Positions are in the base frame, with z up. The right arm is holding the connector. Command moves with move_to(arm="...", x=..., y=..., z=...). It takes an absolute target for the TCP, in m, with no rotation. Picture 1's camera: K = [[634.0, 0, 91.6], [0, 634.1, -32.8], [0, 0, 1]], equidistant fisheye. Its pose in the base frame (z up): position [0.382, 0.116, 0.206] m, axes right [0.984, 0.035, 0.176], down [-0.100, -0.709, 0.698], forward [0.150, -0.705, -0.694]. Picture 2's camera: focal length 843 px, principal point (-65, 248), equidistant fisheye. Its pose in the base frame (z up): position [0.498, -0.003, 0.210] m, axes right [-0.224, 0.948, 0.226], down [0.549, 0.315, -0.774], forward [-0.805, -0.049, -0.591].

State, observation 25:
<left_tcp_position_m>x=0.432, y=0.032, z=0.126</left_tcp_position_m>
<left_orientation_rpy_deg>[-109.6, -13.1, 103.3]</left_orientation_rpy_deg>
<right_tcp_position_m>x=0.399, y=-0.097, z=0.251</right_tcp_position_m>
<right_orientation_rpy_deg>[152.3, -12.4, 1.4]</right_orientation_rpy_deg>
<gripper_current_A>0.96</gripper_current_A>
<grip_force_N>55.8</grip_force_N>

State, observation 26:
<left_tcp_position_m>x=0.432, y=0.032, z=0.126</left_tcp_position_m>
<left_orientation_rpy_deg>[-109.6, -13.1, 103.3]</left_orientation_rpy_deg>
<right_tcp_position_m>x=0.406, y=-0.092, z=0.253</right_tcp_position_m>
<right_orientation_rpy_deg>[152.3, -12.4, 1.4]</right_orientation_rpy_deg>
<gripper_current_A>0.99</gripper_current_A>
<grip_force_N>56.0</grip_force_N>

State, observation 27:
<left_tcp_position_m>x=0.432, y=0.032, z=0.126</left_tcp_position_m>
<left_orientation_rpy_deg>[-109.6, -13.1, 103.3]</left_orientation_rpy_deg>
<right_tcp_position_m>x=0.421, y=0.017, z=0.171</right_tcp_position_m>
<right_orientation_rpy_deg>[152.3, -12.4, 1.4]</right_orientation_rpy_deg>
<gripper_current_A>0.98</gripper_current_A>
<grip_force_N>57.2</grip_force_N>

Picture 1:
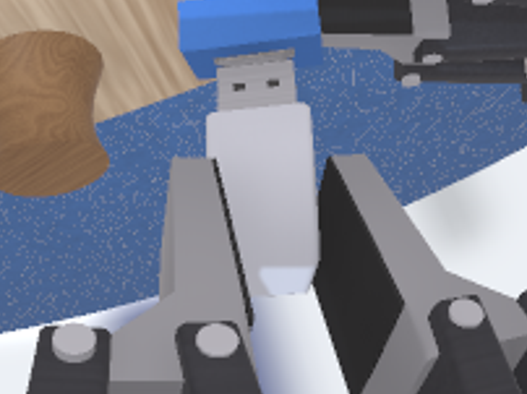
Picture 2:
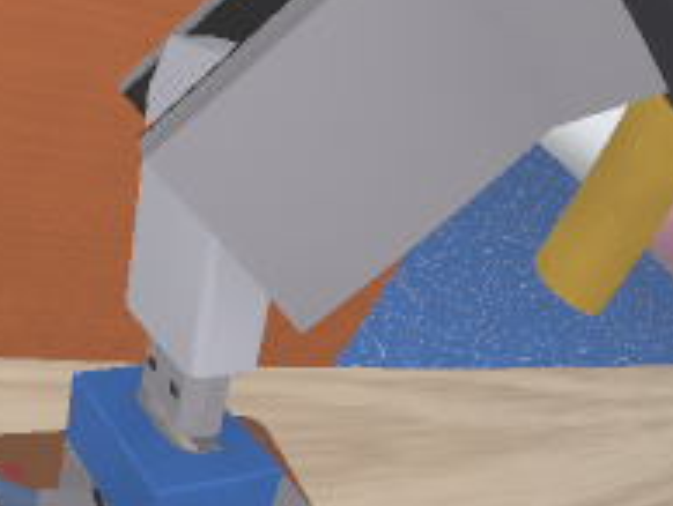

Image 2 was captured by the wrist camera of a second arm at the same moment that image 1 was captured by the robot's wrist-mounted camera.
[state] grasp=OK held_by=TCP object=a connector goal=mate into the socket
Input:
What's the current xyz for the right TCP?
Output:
x=0.421, y=0.017, z=0.171
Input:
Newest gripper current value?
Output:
0.98 A
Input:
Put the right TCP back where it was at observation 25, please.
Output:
move_to(arm="right", x=0.399, y=-0.097, z=0.251)
